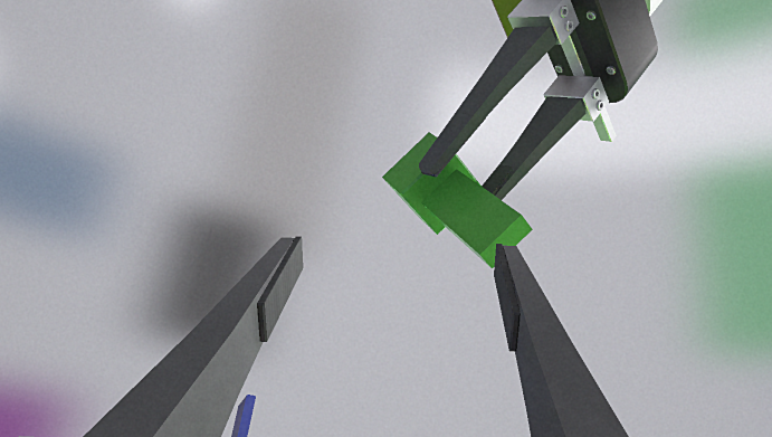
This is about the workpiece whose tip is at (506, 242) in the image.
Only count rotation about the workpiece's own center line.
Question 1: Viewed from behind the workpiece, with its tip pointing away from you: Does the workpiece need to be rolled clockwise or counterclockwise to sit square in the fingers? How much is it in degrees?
5° counterclockwise
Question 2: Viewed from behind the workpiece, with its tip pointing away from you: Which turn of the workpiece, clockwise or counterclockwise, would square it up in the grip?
Counterclockwise
